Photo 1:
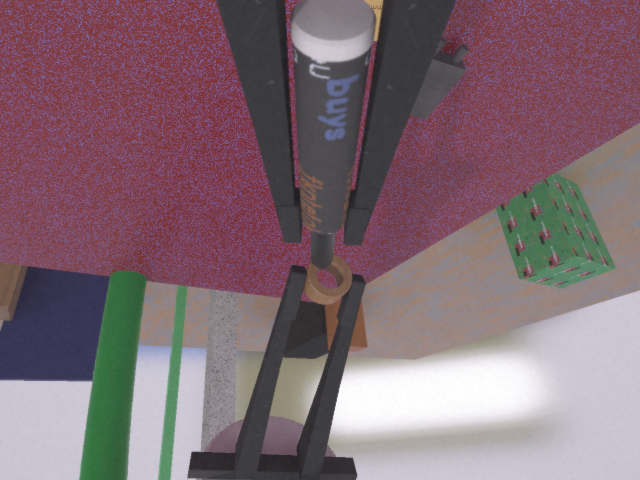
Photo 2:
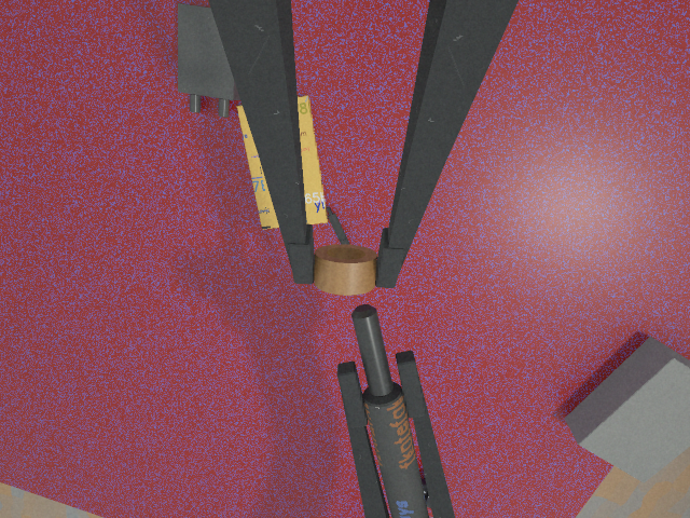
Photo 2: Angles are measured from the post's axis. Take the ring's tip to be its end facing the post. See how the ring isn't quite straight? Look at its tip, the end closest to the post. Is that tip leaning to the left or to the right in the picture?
Left
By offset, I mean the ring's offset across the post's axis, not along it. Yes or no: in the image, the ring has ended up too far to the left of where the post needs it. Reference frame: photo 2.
Yes
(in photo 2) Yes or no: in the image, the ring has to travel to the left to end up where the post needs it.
No
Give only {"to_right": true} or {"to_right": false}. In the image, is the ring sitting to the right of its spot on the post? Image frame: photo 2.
{"to_right": false}
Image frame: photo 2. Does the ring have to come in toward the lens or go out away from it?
out
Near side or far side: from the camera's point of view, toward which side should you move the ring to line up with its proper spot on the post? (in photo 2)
Far side
